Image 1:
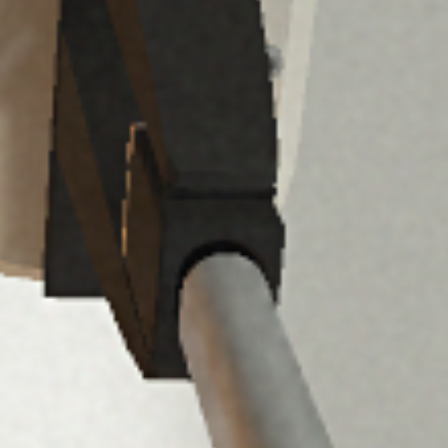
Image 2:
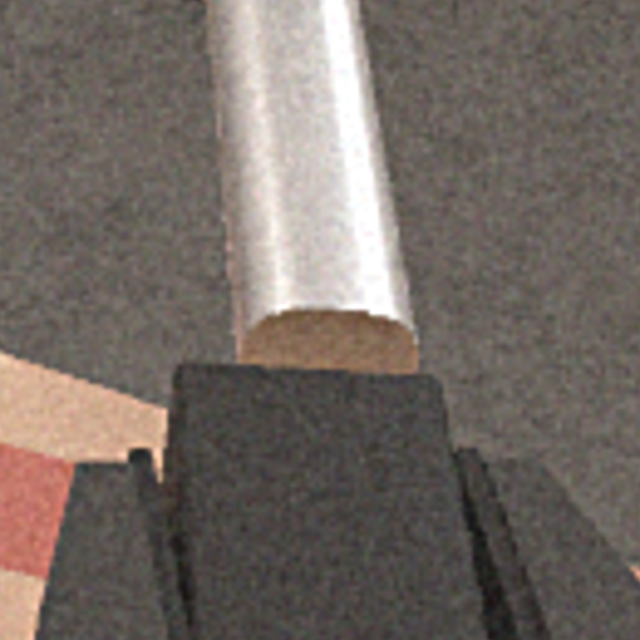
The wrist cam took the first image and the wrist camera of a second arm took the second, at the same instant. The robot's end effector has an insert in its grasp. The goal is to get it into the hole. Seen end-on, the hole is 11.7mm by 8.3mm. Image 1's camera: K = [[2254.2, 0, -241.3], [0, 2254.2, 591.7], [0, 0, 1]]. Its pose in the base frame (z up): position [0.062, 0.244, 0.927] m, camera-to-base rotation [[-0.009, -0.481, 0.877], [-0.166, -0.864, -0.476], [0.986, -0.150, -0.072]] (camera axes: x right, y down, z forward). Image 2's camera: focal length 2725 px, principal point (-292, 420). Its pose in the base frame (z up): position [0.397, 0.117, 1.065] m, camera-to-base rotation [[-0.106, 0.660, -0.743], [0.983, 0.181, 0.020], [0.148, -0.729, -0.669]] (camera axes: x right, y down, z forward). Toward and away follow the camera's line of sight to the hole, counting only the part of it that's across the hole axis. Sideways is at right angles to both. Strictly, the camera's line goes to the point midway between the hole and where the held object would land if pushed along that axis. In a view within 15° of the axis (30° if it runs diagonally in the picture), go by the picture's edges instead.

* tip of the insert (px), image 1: (222, 310)
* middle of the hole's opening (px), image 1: (217, 297)
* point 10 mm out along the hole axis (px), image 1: (231, 337)
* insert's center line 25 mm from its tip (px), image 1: (261, 421)
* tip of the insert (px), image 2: (328, 359)
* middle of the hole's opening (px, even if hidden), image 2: (295, 444)
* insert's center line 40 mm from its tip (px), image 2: (285, 36)
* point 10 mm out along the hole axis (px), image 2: (283, 345)
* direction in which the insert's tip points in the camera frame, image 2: [-0.10, 0.62, -0.78]
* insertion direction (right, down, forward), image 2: [-0.10, 0.62, -0.78]
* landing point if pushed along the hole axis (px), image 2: (341, 463)
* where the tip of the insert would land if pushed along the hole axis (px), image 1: (208, 269)

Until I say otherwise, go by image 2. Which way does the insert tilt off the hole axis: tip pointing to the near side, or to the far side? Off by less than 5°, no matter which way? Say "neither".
neither

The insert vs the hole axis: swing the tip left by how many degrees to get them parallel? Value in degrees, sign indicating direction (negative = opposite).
0

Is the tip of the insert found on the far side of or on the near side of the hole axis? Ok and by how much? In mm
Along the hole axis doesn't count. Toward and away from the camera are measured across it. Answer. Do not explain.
far side, 1.8 mm

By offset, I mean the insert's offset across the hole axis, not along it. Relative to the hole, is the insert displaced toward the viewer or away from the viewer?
Away from the viewer

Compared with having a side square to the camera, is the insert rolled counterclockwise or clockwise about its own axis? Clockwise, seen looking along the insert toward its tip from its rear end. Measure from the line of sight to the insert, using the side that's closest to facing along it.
counterclockwise

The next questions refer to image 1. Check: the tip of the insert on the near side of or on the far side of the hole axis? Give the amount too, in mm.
near side, 3.2 mm

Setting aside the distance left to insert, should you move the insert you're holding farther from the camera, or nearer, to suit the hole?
Farther

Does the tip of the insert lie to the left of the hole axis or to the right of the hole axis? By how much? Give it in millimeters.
0.0 mm
